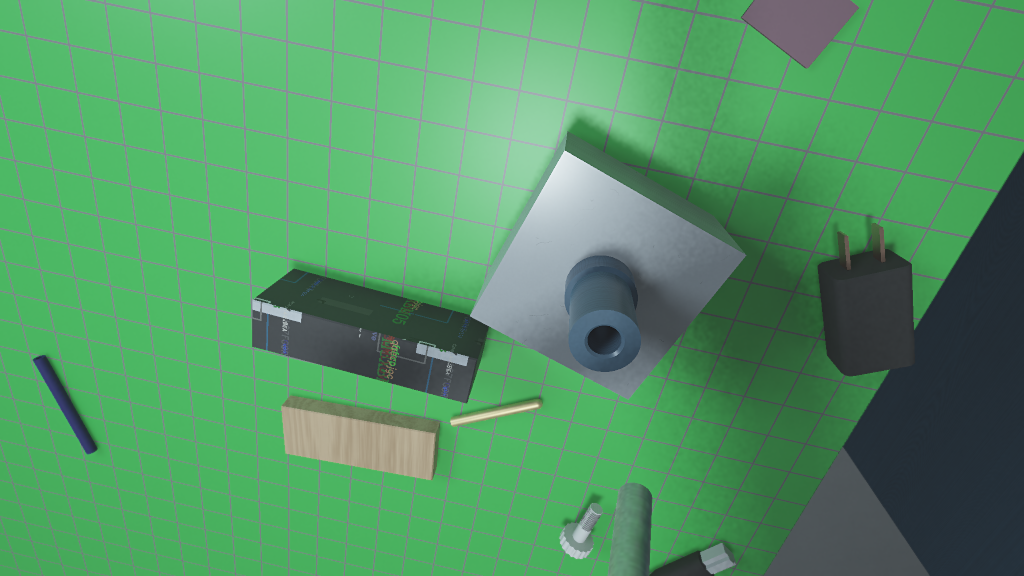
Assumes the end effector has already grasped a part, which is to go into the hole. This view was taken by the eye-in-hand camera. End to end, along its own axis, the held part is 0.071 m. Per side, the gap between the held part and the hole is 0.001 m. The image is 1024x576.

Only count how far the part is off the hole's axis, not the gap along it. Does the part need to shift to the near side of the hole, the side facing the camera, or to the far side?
near

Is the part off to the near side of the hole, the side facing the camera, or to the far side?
far

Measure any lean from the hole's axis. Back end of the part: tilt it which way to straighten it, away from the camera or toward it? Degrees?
Away from the camera, 5°

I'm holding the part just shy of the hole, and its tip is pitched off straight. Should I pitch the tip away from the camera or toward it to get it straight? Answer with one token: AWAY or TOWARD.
TOWARD

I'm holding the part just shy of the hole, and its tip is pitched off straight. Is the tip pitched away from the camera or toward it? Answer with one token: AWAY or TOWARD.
AWAY

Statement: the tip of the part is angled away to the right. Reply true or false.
true

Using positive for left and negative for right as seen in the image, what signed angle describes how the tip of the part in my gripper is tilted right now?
-8°

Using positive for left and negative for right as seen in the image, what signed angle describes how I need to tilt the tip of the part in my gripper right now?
8°

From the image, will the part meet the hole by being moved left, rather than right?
Yes

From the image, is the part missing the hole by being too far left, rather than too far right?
No

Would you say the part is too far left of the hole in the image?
No
